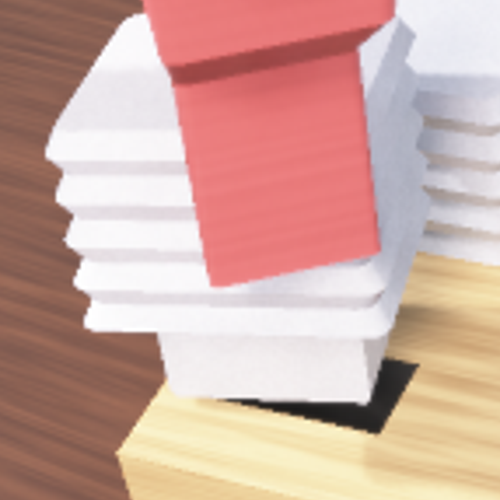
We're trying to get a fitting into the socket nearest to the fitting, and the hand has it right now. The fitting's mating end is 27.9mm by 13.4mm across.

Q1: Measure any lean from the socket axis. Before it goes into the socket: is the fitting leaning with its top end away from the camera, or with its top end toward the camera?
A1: away
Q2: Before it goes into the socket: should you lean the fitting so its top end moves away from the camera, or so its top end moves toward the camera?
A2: toward
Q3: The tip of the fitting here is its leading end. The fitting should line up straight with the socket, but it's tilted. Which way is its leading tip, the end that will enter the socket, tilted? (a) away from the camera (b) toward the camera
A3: b
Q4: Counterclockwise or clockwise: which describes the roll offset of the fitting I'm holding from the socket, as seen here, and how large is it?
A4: Counterclockwise, 13°.
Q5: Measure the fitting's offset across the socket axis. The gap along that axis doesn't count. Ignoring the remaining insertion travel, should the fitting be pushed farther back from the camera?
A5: No.
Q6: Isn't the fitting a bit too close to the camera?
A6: No
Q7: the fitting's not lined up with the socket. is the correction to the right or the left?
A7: to the right
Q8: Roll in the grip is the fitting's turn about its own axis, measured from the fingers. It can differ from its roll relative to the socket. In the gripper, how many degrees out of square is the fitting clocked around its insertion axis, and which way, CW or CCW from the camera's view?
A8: 24° CW
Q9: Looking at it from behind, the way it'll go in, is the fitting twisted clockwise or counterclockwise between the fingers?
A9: clockwise
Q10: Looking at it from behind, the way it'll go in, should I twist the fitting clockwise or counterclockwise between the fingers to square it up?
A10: counterclockwise
